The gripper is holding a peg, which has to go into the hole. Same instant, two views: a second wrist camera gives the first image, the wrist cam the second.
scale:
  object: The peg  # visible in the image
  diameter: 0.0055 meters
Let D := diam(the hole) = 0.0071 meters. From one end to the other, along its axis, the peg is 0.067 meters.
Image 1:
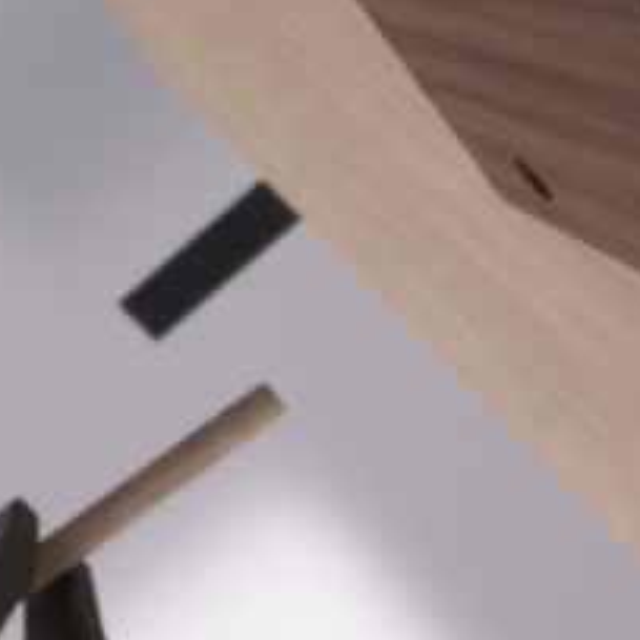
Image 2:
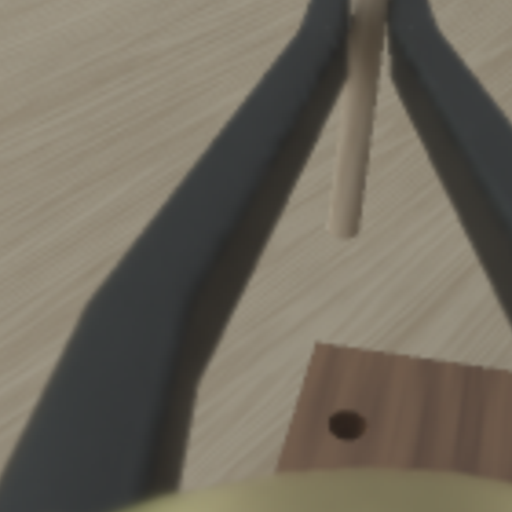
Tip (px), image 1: (276,396)
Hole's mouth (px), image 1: (532,179)
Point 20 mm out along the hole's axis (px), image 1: (407,282)
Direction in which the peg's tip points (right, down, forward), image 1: [0.80, -0.59, -0.12]
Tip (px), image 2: (343,230)
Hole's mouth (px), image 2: (347,424)
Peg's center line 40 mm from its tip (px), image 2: (368,27)
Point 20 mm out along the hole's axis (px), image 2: (349,341)
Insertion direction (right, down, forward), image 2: [-0.02, 0.90, 0.43]
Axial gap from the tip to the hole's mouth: 42.6 mm
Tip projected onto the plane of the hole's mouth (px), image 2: (339,415)
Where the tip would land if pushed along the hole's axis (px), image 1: (532,187)

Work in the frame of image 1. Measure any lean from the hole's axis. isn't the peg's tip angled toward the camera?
no

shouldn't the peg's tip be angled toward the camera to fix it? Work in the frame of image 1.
yes

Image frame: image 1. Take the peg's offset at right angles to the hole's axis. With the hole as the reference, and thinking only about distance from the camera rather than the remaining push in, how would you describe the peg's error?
Further from the camera than the target

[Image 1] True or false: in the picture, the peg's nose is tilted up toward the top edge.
False

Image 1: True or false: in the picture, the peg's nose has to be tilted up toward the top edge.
True

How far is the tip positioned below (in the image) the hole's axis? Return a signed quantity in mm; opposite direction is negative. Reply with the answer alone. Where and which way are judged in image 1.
0.7

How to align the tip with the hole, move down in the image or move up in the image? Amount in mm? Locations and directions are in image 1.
Up, 0.7 mm

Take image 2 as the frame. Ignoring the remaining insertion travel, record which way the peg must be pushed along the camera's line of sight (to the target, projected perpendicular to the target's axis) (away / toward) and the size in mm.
Toward, 2.2 mm
